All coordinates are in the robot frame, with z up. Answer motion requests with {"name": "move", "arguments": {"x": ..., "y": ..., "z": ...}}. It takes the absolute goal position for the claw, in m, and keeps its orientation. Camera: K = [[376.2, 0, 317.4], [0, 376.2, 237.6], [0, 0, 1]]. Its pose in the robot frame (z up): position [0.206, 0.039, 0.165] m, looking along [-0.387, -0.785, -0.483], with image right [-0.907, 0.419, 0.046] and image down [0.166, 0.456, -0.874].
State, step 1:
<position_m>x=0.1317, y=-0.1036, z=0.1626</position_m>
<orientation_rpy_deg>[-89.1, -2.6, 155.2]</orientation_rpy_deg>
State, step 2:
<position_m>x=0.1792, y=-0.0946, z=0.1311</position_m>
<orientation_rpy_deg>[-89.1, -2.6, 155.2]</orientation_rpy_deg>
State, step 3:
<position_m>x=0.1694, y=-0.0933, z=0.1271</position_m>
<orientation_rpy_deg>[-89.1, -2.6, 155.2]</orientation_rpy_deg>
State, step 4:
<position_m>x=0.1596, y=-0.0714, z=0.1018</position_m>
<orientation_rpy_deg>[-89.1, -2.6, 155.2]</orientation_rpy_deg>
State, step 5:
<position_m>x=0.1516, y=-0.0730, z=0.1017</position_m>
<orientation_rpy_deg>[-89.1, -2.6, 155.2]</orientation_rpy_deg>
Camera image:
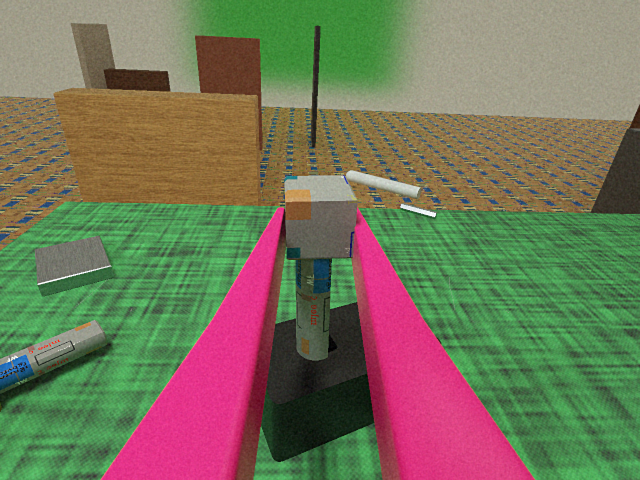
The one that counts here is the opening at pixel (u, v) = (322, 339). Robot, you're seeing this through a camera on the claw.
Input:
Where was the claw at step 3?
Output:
x=0.1694, y=-0.0933, z=0.1271
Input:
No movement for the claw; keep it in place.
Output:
{"name": "move", "arguments": {"x": 0.1516, "y": -0.0730, "z": 0.1017}}
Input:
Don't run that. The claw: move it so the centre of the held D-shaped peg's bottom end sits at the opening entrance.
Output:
{"name": "move", "arguments": {"x": 0.1424, "y": -0.0847, "z": 0.0926}}
